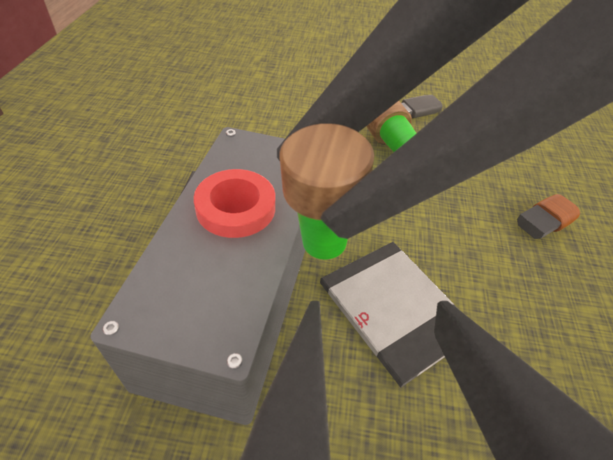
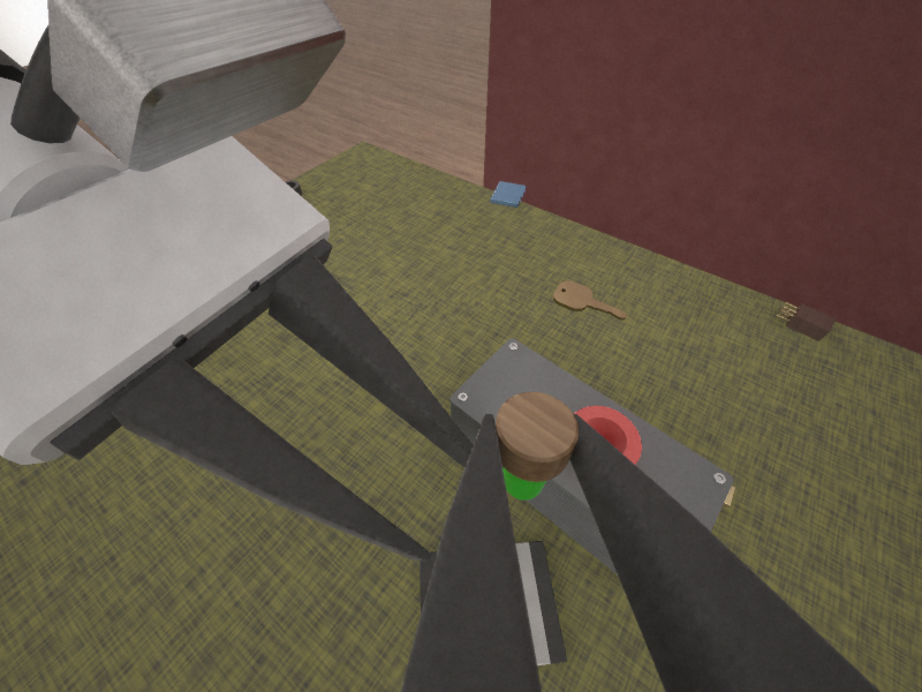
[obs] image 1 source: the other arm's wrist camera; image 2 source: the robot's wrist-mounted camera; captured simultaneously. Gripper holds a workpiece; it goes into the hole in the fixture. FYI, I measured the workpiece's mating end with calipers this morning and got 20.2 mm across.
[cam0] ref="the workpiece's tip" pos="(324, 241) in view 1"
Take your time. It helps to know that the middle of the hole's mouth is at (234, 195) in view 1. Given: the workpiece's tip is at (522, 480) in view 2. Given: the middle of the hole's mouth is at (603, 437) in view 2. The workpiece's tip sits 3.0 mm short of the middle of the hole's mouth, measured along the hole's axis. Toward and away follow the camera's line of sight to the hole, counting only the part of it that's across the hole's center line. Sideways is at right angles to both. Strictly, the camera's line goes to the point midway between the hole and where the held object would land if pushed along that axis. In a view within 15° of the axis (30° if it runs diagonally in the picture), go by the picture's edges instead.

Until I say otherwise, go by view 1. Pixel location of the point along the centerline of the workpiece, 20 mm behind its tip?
(325, 206)
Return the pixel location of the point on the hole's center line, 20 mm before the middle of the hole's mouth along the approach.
(231, 158)
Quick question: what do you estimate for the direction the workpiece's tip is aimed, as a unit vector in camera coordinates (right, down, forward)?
[0.02, 0.62, 0.78]
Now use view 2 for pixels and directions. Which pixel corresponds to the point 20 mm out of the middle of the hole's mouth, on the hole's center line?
(616, 416)
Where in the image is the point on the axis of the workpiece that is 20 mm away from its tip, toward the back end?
(528, 457)
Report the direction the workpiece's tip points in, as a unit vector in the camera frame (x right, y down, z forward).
[0.00, 0.69, 0.72]
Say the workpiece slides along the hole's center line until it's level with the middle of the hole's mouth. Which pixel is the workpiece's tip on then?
(522, 483)
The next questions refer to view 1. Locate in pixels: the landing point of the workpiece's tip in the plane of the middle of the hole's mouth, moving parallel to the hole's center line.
(323, 246)
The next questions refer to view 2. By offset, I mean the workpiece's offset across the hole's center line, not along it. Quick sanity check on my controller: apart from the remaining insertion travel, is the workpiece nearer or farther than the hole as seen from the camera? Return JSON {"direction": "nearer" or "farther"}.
{"direction": "nearer"}
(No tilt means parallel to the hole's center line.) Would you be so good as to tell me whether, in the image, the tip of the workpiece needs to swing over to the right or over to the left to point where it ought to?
It needs to swing 3° over to the left.
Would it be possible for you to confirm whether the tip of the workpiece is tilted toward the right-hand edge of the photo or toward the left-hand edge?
It is tilted toward the right-hand edge.
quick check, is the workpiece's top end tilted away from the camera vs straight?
yes
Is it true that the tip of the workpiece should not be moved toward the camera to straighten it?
Yes
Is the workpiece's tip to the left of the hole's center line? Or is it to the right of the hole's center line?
left
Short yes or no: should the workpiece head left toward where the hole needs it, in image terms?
No
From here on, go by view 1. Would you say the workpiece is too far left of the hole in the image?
No
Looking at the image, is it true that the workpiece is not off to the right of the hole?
No
